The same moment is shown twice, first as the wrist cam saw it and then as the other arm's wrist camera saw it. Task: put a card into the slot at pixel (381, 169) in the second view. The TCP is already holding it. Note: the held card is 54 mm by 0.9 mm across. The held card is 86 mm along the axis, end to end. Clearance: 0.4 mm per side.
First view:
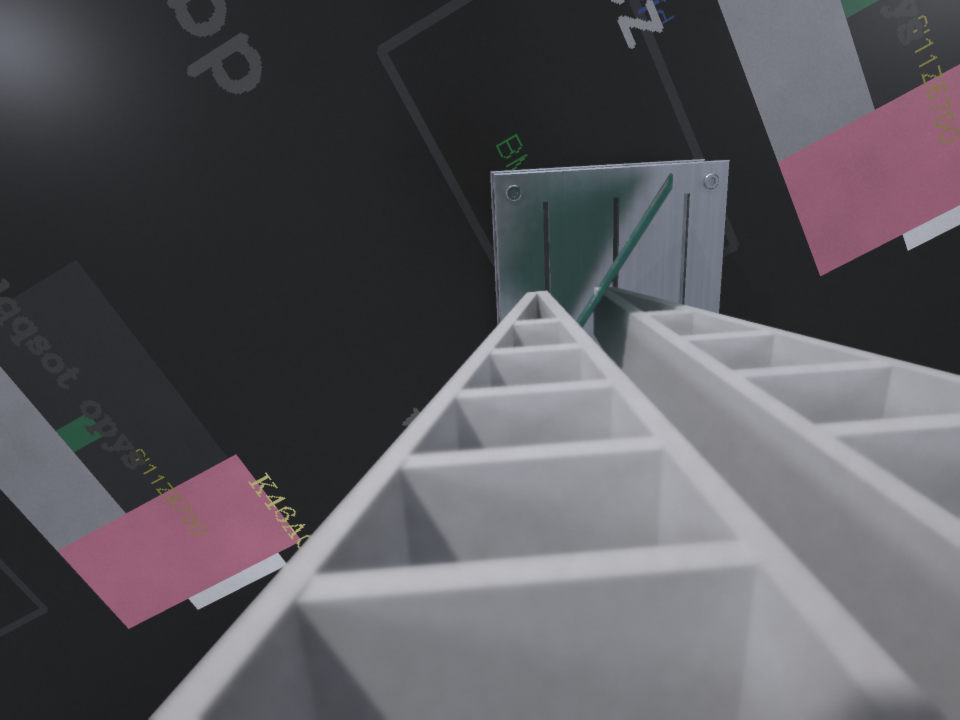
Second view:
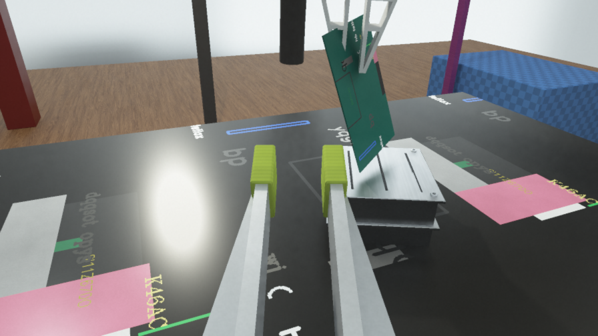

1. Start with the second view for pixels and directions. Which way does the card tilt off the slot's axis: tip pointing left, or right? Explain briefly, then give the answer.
Tip at (378, 152)
50 mm back along its center line: (360, 81)
If it were straight, that would be at (386, 79)
The difference has a component of 25.6 px left
At about 1.64 px/mm, that's 25.6 / 1.64 = 15.6 mm
Its back end leans asin(15.6 / 50) = 18° that way, so its tip points right
Answer: Right
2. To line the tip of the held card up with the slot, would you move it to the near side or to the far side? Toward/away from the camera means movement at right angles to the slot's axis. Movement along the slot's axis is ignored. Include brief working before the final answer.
The second view: tip at (378, 152), slot at (381, 169)
The first view: tip at (616, 260), slot at (615, 291)
Let g be the gap along the axis, d the offset away from the second view's camera, and s the offset to the right in the second view
s ≈ -3.2 mm
In the second view it looks 10.9 mm out along the axis: 0.89 g + 0.45 d = 10.9
In the first view it looks -6.6 mm across the axis (down is positive): -0.82 d - 0.57 s = -6.6
Solving: g = 7.1 mm, d = 10.3 mm
Answer: Near side
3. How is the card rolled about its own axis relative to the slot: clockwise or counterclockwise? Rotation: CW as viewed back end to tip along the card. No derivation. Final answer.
Clockwise
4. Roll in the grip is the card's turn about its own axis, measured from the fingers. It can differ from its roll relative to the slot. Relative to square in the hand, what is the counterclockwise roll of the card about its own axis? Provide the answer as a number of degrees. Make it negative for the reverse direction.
-32
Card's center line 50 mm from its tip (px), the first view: (596, 295)
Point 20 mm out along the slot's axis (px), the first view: (632, 307)
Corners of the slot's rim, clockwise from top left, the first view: (613, 200), (619, 199), (616, 375), (611, 375)
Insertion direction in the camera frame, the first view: [-0.03, -0.32, 0.95]
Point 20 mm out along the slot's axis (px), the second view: (384, 141)
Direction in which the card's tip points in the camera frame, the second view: [0.30, 0.87, 0.40]
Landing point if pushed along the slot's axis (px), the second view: (377, 162)
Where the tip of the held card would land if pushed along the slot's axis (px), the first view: (610, 256)
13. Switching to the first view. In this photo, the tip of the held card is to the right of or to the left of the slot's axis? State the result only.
Left
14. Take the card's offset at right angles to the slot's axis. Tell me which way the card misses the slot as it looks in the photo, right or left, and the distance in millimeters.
Left, 2.1 millimeters
